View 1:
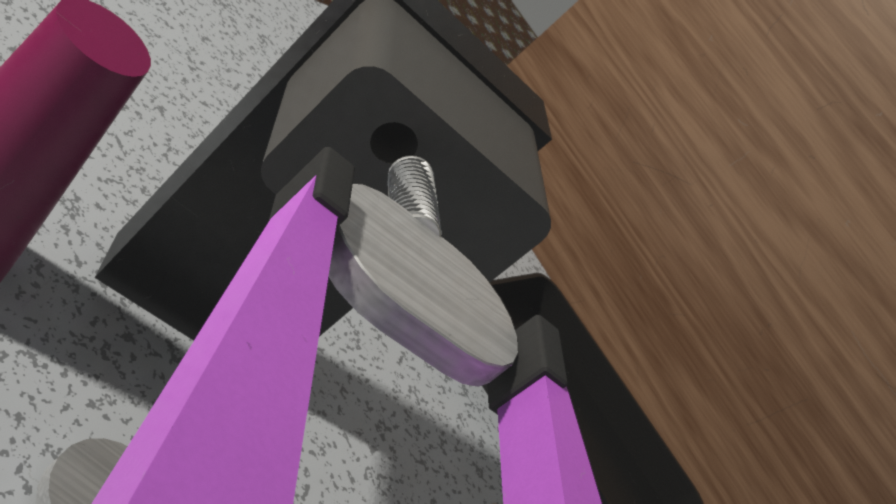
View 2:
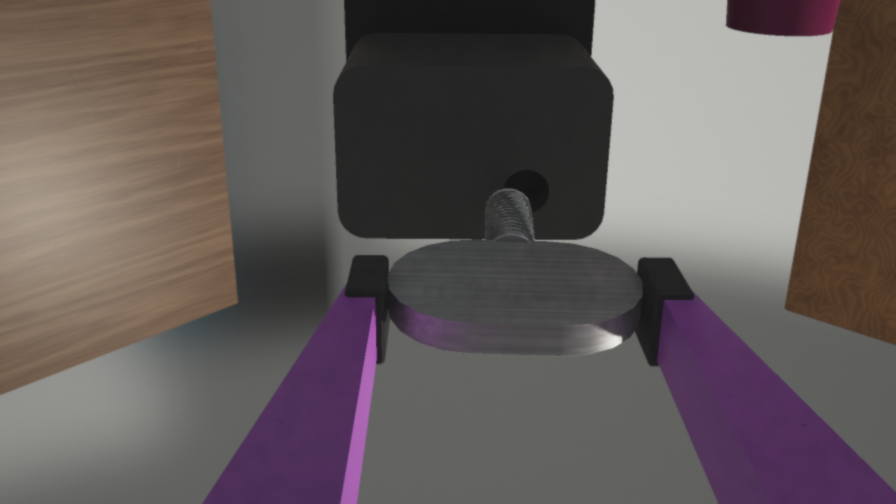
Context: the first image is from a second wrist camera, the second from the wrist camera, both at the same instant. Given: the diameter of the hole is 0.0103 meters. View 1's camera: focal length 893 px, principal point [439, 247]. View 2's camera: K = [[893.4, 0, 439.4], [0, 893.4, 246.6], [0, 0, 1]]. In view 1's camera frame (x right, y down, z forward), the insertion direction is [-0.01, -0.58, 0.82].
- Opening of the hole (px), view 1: [394, 143]
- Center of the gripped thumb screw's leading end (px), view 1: [410, 175]
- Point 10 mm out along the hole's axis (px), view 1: [392, 166]
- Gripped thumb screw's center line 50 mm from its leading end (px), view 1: [423, 328]
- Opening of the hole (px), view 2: [526, 192]
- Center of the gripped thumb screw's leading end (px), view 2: [507, 208]
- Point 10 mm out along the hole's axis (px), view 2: [530, 207]
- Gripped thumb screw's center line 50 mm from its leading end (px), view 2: [516, 329]
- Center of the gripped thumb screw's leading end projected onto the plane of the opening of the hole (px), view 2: [505, 194]
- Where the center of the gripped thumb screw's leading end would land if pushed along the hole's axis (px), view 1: [411, 154]
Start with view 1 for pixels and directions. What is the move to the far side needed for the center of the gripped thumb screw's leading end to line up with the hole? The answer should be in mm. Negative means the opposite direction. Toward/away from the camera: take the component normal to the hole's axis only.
-2.5
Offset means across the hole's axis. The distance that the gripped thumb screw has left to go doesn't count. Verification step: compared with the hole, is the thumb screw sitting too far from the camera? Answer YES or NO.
YES
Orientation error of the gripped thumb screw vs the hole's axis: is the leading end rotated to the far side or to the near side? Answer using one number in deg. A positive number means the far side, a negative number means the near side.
1
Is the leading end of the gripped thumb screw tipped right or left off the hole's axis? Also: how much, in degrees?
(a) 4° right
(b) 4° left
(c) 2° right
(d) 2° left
b
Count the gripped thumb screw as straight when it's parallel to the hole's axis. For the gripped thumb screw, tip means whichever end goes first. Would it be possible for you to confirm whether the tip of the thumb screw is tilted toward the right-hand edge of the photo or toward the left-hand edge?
It is tilted toward the left-hand edge.
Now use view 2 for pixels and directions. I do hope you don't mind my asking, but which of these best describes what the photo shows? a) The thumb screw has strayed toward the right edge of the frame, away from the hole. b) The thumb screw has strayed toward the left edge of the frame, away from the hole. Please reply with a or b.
b
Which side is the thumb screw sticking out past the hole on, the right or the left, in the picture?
left
